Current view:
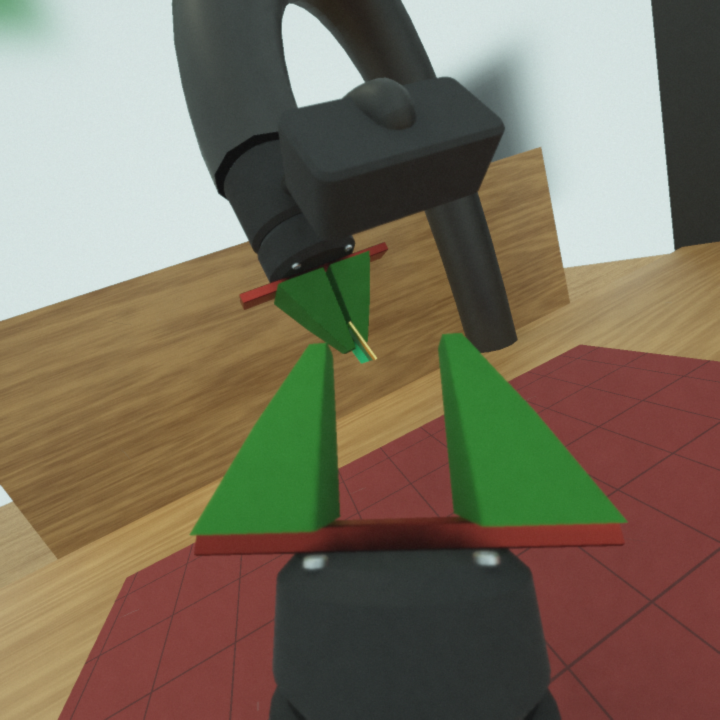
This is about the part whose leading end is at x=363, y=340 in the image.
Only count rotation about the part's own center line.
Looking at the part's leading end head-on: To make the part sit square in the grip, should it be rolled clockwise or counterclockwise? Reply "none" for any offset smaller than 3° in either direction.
Clockwise
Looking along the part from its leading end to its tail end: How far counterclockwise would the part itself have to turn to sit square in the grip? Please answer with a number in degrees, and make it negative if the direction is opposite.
-11
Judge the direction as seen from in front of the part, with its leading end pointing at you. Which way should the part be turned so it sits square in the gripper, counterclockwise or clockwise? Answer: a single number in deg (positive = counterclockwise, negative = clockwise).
-11
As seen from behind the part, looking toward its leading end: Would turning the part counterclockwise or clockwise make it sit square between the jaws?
Counterclockwise
